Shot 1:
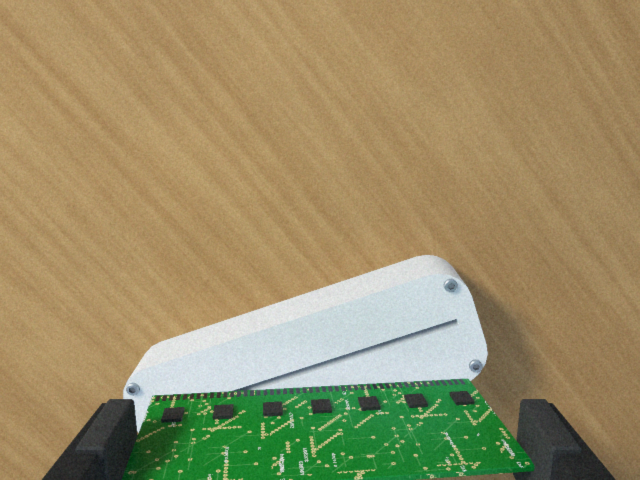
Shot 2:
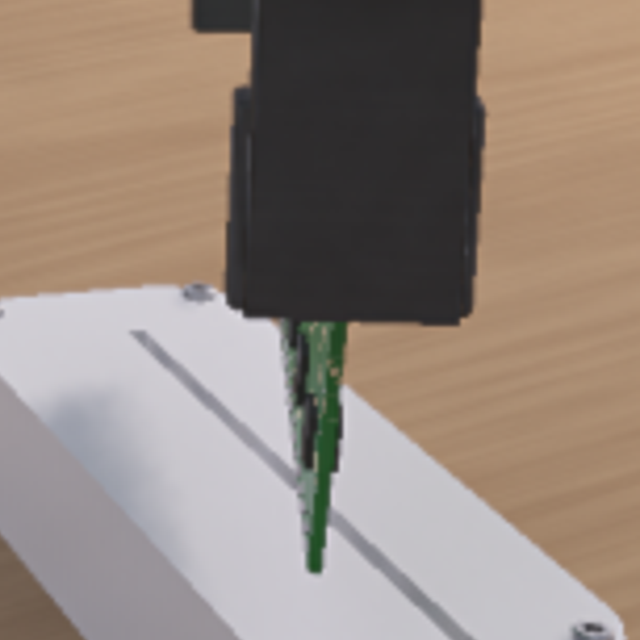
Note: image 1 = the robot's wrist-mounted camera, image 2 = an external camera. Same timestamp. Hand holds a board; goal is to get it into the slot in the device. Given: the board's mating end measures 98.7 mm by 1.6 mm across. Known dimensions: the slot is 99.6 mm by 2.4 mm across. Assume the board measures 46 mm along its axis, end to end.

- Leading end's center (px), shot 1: (314, 388)
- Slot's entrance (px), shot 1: (314, 367)
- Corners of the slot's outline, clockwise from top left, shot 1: (181, 406), (451, 320), (453, 326), (184, 412)
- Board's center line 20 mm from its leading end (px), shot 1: (321, 422)
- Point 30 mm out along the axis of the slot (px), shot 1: (313, 417)
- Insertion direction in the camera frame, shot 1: [0.00, -0.26, 0.96]
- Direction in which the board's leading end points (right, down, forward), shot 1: [-0.11, -0.23, 0.97]
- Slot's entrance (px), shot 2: (283, 470)
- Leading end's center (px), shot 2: (289, 361)
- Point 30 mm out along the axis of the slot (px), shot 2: (295, 229)
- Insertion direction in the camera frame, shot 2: [0.01, 0.96, 0.28]
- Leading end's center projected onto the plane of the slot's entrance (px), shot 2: (283, 470)
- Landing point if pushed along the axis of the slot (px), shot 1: (315, 367)
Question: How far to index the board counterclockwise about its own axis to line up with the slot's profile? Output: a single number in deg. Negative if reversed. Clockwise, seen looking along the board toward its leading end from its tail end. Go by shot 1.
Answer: 19
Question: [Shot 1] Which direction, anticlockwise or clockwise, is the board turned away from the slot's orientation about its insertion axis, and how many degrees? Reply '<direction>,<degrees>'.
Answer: clockwise,19
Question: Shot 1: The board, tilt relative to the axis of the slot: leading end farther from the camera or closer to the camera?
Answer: Farther
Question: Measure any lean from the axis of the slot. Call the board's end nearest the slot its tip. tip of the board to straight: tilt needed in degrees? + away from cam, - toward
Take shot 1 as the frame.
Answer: -2°
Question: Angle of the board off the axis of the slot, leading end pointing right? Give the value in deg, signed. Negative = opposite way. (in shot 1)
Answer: -6
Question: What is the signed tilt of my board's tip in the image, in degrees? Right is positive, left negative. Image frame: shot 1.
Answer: -6°
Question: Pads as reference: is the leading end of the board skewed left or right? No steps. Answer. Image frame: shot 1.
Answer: Left
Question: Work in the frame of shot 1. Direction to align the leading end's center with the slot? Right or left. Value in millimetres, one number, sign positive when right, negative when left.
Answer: -0.2
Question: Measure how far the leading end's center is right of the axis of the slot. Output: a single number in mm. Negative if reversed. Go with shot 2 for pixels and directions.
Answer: 0.0
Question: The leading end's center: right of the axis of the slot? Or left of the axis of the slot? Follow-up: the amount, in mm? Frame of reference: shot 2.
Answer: 0.0 mm
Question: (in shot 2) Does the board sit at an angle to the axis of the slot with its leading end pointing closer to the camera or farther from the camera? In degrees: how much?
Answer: 6° farther
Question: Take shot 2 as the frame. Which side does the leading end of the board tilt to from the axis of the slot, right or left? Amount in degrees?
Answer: 2° left
